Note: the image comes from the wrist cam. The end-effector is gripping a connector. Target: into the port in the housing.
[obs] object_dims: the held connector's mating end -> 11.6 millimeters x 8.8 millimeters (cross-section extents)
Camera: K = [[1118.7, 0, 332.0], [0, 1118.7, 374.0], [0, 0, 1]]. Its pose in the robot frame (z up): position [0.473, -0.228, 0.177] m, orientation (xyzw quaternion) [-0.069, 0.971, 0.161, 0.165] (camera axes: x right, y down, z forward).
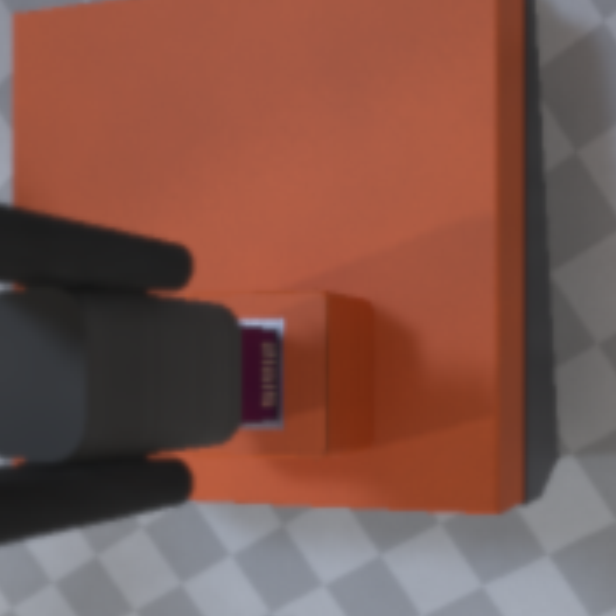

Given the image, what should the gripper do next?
It's lined up and straight, so guide it straight in.
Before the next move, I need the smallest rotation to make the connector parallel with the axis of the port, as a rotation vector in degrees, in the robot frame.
[0, 0, 0]
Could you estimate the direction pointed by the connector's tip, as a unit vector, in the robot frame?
[-0.06, 0.28, -0.96]
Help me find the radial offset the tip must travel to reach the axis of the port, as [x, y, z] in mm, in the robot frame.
[0.0, 0.0, 0.0]
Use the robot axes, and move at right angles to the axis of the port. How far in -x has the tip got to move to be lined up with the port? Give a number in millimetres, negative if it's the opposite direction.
0.0
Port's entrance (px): (252, 374)
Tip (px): (252, 374)
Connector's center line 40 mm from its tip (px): (66, 374)
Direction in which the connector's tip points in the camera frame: [0.36, 0.00, 0.93]
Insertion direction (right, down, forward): [0.36, 0.00, 0.93]
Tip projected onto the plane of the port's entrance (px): (252, 374)
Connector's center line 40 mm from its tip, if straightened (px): (66, 374)
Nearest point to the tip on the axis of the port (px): (252, 374)
